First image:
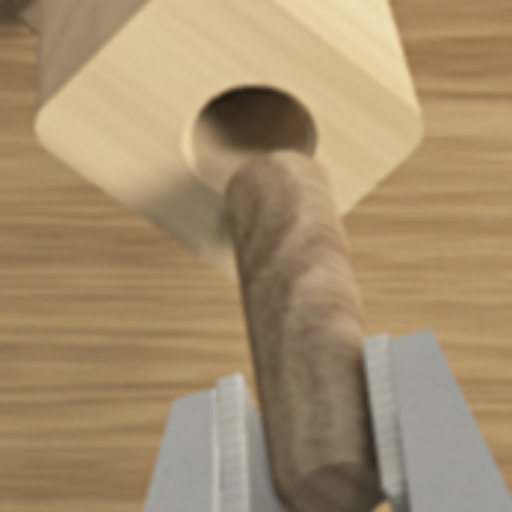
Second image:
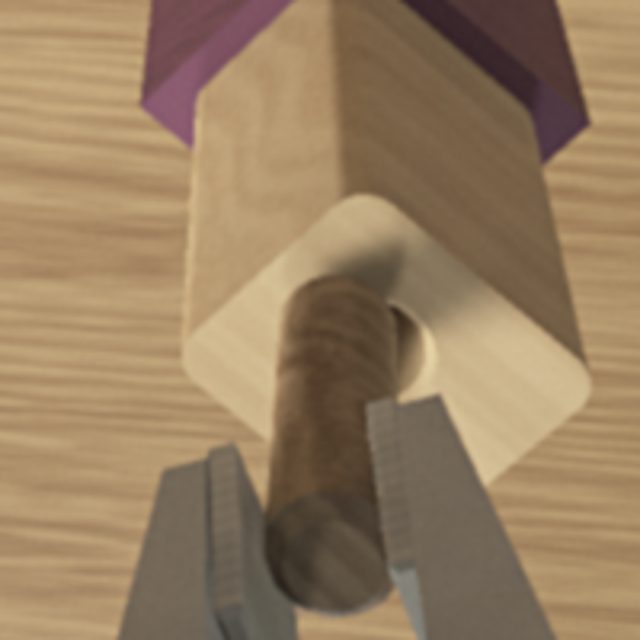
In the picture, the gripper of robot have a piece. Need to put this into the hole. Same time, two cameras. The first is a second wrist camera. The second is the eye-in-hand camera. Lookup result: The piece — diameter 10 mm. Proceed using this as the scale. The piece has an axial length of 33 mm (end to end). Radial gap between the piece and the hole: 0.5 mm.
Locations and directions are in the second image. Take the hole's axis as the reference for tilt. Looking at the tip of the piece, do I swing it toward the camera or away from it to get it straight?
Toward
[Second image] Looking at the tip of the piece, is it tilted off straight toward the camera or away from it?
Away
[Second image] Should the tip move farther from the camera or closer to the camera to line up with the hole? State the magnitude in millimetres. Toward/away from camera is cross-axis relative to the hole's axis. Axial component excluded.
Farther, 4.3 mm
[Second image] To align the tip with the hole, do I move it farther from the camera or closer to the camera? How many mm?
Farther, 4.3 mm
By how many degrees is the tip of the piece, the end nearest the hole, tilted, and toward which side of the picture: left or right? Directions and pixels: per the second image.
2° to the right
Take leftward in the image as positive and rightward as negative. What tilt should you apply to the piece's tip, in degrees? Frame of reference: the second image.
2°
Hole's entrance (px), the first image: [250, 140]
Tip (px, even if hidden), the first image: [276, 181]
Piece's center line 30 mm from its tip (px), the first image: [331, 456]
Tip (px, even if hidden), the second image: [337, 319]
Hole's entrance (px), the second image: [364, 357]
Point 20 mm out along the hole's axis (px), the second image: [375, 522]
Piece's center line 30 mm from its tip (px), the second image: [333, 536]
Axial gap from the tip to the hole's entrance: 0.6 mm
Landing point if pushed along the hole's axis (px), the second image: [337, 315]
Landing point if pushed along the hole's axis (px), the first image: [275, 177]
